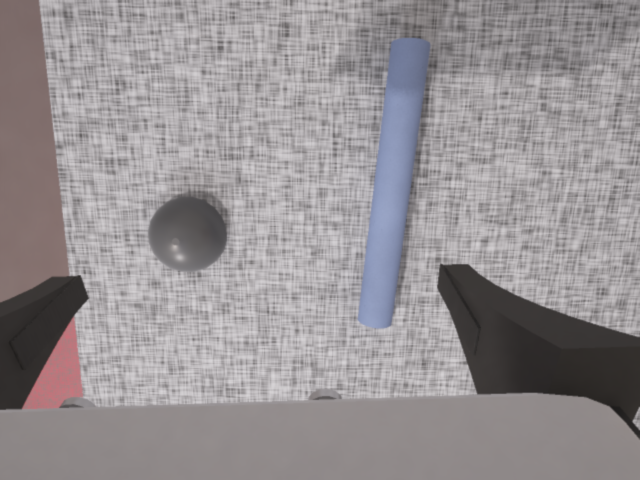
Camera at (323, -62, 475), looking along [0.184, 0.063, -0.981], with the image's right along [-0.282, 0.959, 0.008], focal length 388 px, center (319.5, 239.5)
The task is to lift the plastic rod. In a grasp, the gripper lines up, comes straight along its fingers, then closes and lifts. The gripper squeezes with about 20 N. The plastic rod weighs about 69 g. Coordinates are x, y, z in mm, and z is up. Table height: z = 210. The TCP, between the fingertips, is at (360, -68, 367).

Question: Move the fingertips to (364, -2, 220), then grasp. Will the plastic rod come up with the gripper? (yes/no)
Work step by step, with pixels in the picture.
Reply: Open fingertips: (309, 250) and (461, 245)
Their height above the table: 10 mm
Way in: clear.
The fingers overlap it by 15 mm from their tips.
Width at the pads: 23 mm
Once gripped, the pads press on it about 5° from head-on.
Weight: about 69 g
Center of mass: (391, 192)
The pads can hold that.
Answer: yes
